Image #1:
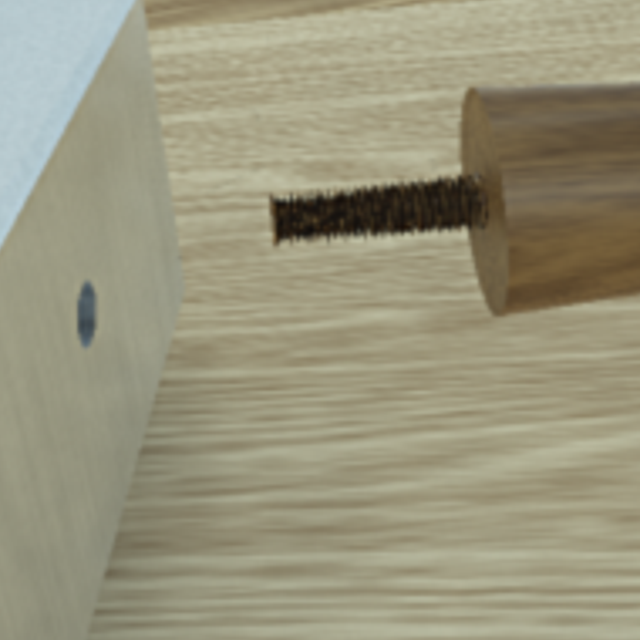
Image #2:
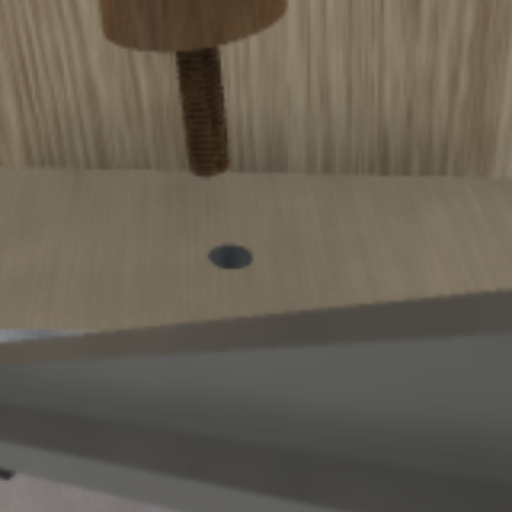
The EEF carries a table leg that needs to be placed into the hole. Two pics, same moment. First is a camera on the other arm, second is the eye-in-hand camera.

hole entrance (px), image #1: (87, 314)
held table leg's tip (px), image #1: (271, 220)
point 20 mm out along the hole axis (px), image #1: (269, 317)
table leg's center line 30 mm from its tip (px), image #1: (564, 193)
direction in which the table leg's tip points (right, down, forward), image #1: [-0.99, 0.10, 0.10]
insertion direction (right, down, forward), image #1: [-0.97, 0.02, 0.22]
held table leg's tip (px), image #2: (209, 167)
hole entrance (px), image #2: (230, 256)
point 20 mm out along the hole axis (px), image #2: (239, 141)
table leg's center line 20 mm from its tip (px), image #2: (194, 27)
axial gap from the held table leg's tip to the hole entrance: 20.4 mm
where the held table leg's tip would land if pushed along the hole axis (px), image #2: (202, 288)
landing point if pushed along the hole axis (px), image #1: (84, 220)
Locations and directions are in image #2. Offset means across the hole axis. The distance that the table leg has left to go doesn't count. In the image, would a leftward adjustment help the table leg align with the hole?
No
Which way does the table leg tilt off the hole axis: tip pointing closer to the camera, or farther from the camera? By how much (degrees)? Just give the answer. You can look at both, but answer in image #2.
farther, 1°
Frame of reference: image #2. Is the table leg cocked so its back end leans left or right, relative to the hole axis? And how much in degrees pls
left, 9°
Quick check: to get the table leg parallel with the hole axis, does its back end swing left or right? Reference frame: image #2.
right
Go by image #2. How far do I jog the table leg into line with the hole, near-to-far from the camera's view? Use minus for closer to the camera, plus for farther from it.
+9.4 mm
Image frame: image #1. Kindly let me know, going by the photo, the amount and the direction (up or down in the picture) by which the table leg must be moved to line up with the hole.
Down, 10.1 mm
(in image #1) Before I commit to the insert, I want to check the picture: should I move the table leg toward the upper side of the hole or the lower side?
Move it toward the lower side in the picture.
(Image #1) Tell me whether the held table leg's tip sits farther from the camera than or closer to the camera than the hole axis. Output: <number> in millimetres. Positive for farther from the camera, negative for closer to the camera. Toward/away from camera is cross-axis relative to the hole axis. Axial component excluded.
-1.5
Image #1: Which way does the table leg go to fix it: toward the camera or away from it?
Away from the camera, 1.5 mm.
